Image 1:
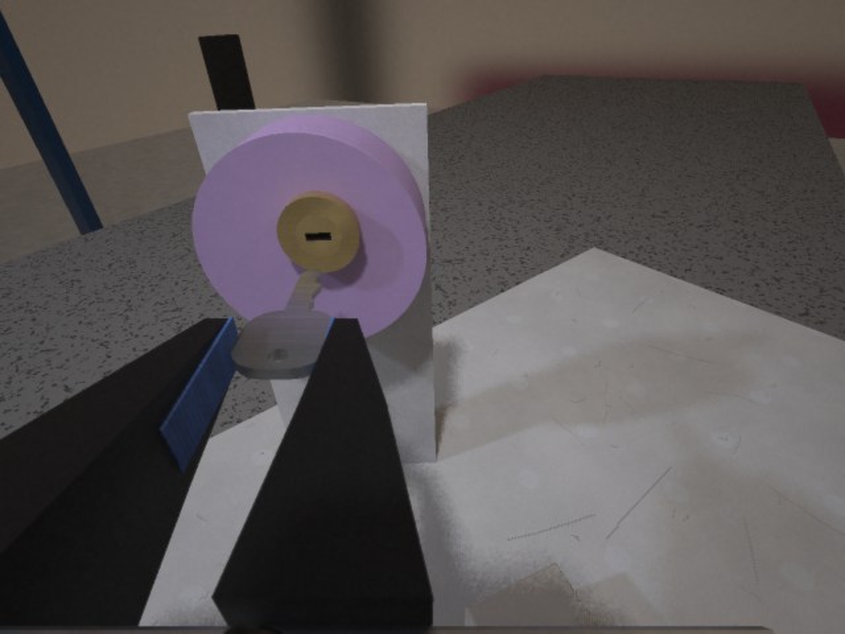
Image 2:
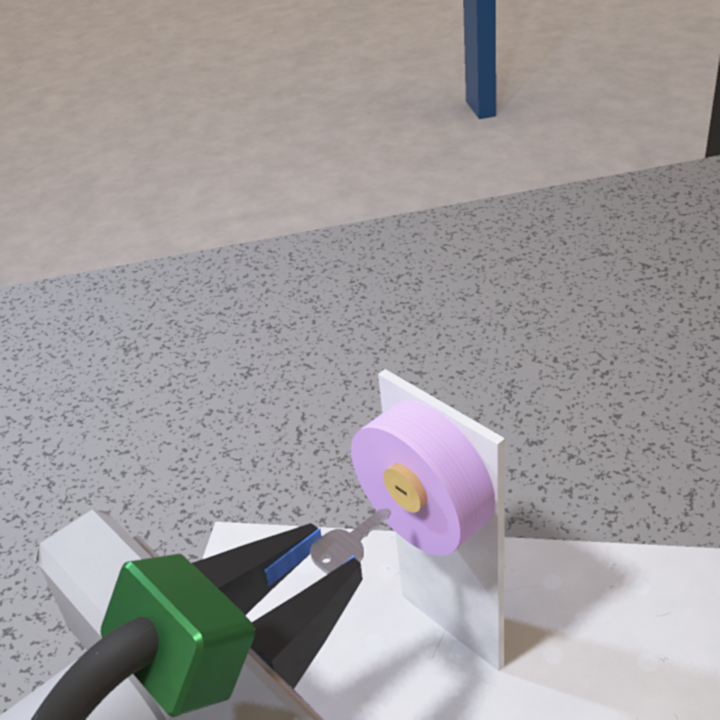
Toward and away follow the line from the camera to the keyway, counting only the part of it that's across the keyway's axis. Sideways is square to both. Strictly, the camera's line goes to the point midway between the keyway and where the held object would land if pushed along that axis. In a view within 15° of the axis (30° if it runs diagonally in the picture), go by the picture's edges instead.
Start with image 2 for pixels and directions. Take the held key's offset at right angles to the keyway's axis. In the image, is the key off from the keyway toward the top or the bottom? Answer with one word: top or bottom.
bottom

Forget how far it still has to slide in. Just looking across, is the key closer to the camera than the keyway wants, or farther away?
farther away

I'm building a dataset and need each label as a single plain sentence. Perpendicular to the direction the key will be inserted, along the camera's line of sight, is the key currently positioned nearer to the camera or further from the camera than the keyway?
It is positioned further from the camera.
